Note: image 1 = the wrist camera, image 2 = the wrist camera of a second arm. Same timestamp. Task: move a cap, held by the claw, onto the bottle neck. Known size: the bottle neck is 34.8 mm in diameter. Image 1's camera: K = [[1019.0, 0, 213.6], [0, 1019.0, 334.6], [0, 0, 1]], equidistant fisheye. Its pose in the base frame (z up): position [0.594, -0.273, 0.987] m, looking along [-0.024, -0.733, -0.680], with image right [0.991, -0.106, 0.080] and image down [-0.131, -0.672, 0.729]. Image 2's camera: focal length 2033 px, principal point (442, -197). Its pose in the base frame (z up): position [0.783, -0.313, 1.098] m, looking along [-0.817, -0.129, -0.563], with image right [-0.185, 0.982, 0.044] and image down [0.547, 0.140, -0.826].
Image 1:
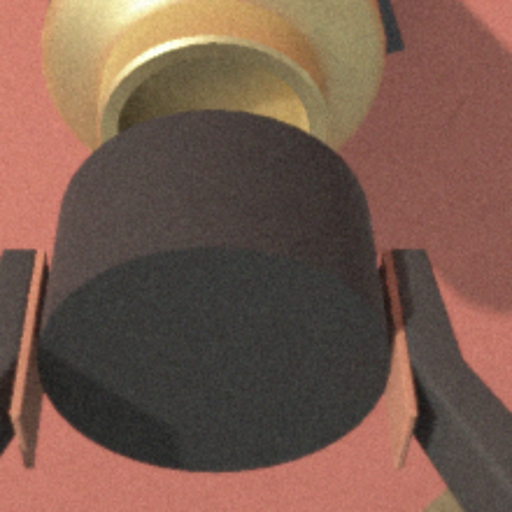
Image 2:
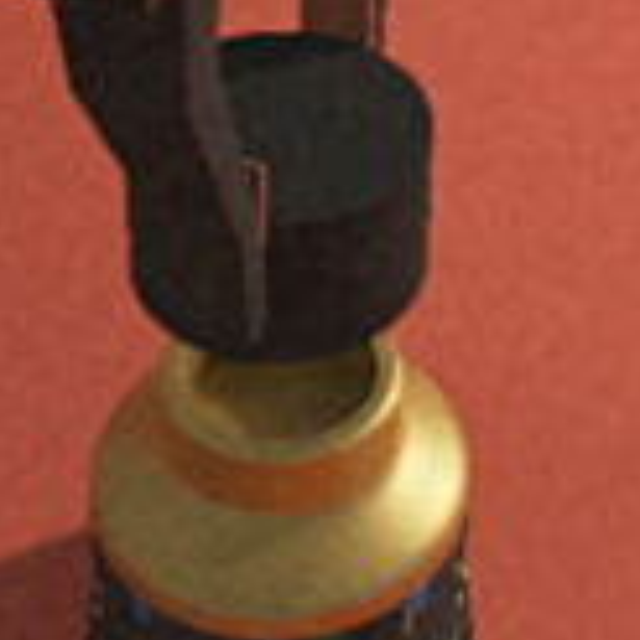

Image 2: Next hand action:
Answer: It's lined up and straight, so guide it straight on.
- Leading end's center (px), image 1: (214, 234)
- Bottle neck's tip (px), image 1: (213, 137)
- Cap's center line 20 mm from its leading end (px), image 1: (214, 349)
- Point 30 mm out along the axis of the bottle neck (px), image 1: (213, 282)
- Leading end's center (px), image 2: (279, 257)
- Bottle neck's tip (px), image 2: (280, 367)
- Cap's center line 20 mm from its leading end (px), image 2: (278, 144)
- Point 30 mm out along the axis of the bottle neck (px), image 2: (279, 206)
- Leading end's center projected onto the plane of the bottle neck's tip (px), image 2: (279, 367)
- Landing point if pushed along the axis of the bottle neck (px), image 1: (214, 137)
